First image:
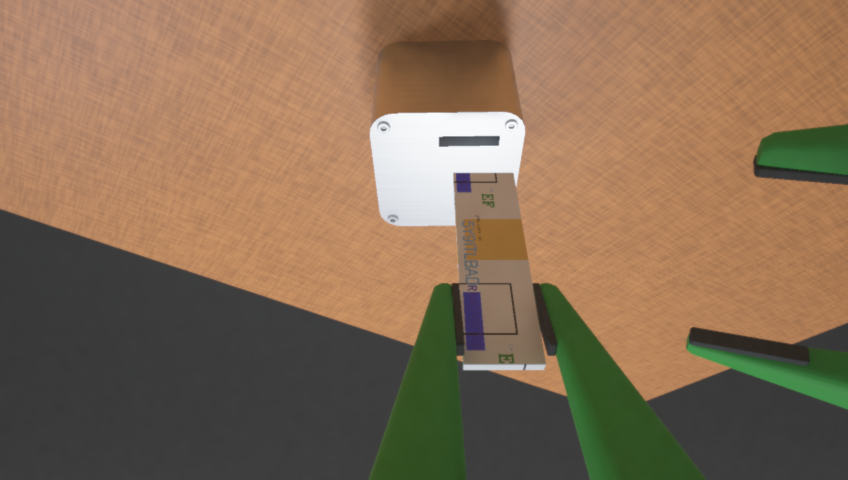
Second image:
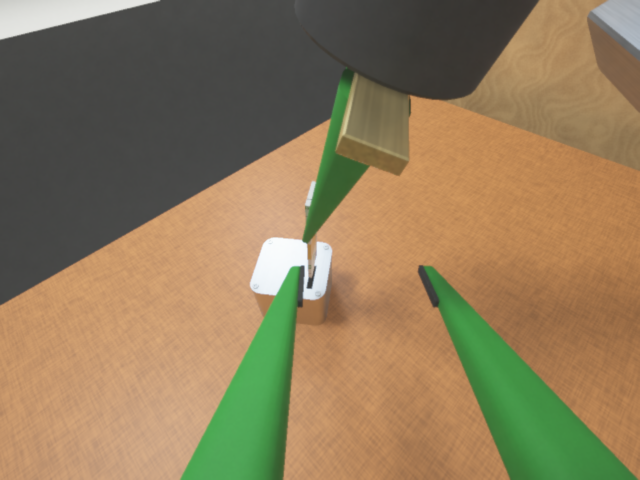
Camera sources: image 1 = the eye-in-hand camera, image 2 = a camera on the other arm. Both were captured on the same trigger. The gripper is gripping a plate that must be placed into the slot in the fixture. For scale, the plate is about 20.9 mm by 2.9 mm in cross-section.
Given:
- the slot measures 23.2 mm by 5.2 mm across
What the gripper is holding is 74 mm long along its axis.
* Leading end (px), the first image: (482, 175)
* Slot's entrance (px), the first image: (468, 141)
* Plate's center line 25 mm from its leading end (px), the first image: (488, 227)
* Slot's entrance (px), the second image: (311, 276)
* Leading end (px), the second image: (312, 265)
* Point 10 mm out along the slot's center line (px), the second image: (310, 269)
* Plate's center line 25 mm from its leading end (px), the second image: (312, 245)
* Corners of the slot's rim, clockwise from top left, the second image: (310, 265), (316, 265), (312, 289), (305, 288)
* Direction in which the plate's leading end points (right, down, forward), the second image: [-0.01, 0.63, 0.77]
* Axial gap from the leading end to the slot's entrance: 21.2 mm
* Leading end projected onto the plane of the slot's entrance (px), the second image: (313, 280)
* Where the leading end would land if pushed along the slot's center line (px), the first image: (478, 135)

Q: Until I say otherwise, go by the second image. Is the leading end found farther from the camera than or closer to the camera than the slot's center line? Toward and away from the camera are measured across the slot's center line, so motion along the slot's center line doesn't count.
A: Closer

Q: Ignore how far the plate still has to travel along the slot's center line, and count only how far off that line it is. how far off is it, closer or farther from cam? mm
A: closer, 4.2 mm

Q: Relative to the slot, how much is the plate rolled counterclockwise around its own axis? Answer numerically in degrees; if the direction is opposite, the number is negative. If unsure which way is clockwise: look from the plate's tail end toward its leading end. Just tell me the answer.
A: -1

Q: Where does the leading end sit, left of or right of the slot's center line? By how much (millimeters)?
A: 1.7 mm right

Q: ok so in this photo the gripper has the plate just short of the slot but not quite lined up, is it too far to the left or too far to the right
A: too far to the right

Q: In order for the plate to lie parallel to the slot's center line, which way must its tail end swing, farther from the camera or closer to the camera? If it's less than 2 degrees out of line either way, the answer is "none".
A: none

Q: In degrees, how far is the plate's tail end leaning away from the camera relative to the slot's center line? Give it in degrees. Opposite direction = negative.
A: -1

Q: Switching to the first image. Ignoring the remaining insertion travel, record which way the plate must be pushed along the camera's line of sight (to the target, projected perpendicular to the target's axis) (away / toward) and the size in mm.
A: Away, 2.2 mm
